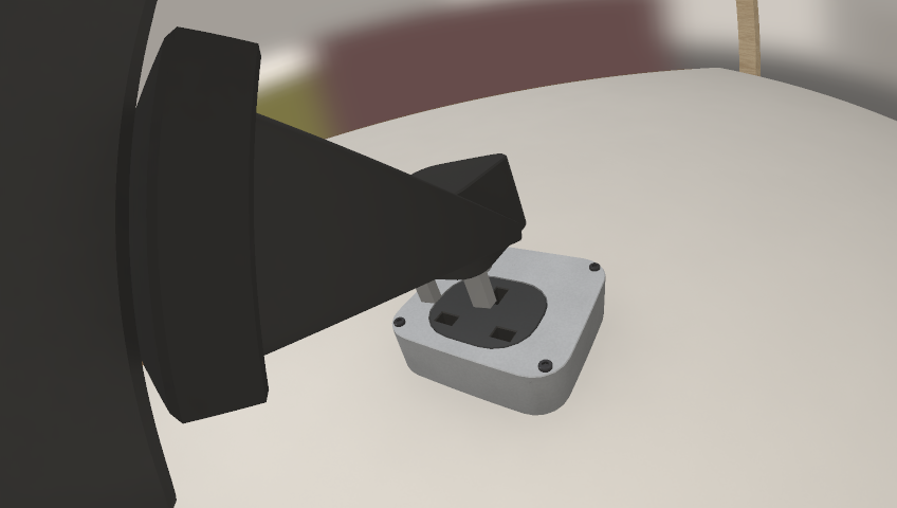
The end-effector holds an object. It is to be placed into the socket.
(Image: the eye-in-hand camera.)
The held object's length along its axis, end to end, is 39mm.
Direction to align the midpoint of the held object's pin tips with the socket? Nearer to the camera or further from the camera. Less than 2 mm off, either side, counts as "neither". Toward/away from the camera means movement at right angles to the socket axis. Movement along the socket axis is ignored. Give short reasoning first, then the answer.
Leading end at (471,286), socket at (487,308)
Gap along the axis ≈ 8.7 mm
Pushed straight in, it lands at (476,305)
Its miss has a component of 5.0 px further from the camera
Scale that way ≈ 1.81 px/mm
Offset = 5.0 / 1.81 = 2.8 mm
Final answer: Nearer
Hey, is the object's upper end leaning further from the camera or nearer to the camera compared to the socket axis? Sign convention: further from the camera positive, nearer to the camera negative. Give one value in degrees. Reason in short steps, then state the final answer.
If it were straight, the object would be seen about 54° from end-on
It's seen about 61° from end-on
Its upper end leans 61 - 54 = 7° further from the camera, so its leading end points nearer to the camera
Final answer: 7
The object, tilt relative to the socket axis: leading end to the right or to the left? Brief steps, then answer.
Leading end at (471,286)
30 mm back along its center line: (442,206)
If it were straight, that would be at (455,207)
The difference has a component of 12.4 px to the left
At about 3.26 px/mm, that's 12.4 / 3.26 = 3.8 mm
Its upper end leans asin(3.8 / 30) = 7° that way, so its leading end points to the right
Final answer: Right
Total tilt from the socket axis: 10°
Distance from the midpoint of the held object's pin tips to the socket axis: 4.7 mm
